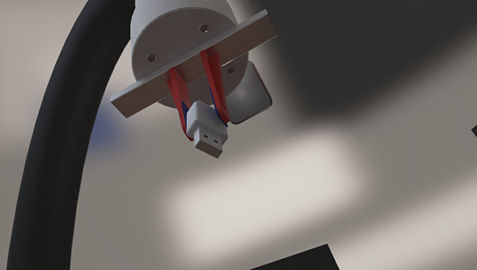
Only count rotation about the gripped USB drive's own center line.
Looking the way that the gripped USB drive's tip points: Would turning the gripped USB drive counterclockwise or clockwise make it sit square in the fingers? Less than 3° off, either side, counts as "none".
Counterclockwise

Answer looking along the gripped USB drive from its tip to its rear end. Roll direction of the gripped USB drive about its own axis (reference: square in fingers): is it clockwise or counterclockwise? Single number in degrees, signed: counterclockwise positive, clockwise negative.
28

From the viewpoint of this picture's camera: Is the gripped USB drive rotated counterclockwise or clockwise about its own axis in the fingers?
Counterclockwise
